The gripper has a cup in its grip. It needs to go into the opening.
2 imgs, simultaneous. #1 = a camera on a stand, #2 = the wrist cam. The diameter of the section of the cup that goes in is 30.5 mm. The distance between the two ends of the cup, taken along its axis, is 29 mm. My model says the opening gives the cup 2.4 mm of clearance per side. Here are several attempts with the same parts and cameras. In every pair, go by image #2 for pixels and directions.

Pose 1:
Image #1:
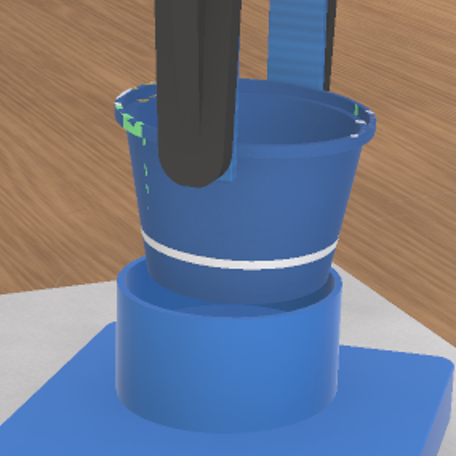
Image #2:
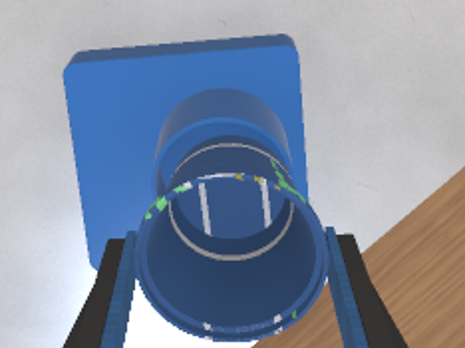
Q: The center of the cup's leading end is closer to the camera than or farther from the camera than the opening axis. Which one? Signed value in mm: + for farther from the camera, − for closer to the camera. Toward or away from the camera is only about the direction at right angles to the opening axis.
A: 1
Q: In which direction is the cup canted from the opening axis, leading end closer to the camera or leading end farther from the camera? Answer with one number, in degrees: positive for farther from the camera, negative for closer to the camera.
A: -2
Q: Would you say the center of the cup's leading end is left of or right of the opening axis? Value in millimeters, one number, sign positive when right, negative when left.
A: 2
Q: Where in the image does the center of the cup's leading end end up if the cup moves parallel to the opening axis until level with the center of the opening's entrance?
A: [230, 186]
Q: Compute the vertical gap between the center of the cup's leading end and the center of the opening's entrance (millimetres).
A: 1 mm

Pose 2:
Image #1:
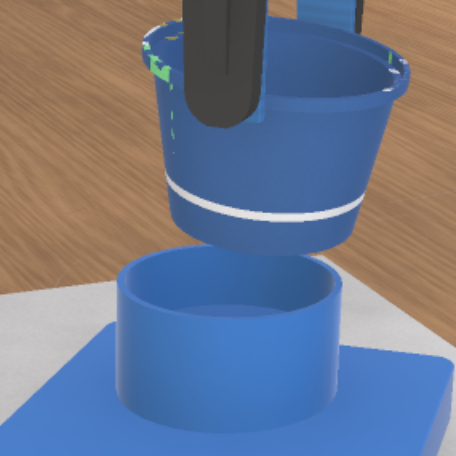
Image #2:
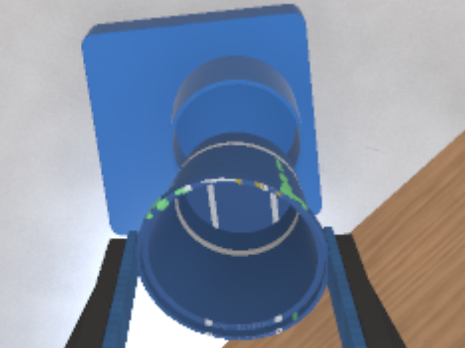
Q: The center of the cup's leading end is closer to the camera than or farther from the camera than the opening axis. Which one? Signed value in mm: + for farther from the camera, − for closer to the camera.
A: 5
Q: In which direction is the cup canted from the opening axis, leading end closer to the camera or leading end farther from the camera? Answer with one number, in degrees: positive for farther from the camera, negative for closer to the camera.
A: -5
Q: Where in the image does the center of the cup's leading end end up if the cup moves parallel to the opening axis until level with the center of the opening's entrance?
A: [237, 161]
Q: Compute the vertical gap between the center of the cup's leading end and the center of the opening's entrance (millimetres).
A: 12 mm

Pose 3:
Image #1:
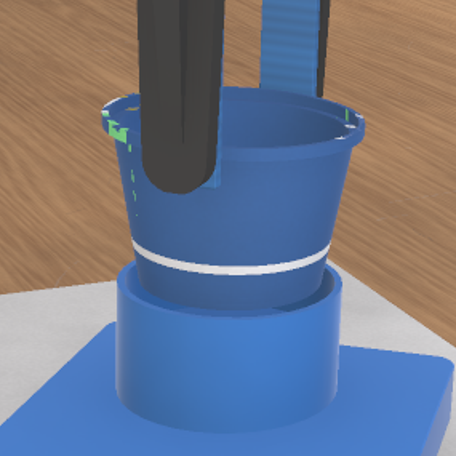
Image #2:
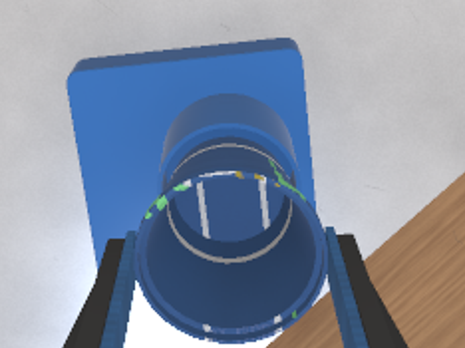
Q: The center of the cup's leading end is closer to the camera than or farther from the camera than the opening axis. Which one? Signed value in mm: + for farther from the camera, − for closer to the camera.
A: 0
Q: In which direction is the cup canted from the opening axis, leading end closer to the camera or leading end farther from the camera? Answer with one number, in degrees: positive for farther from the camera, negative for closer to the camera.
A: 0
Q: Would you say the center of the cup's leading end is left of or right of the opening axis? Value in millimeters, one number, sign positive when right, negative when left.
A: 0
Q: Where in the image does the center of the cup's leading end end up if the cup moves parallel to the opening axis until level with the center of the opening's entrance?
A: [229, 190]
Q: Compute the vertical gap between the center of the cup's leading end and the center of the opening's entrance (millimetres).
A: 0 mm

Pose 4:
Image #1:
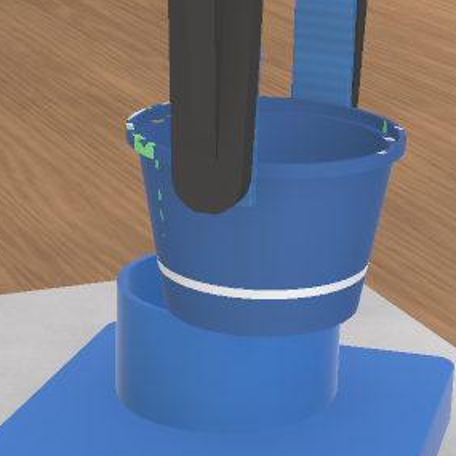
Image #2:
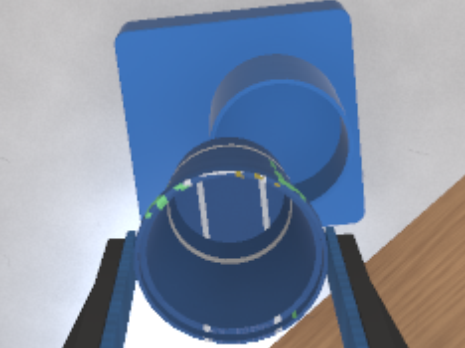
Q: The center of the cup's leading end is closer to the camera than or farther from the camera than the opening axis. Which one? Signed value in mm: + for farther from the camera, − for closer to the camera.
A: 10
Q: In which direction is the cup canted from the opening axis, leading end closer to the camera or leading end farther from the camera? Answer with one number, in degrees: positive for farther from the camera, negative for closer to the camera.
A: 0
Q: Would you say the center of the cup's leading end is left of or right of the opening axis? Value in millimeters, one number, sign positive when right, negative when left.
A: -15
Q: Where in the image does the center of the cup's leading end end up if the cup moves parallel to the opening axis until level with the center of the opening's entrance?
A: [229, 186]
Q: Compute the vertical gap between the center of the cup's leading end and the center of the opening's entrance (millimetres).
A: 3 mm
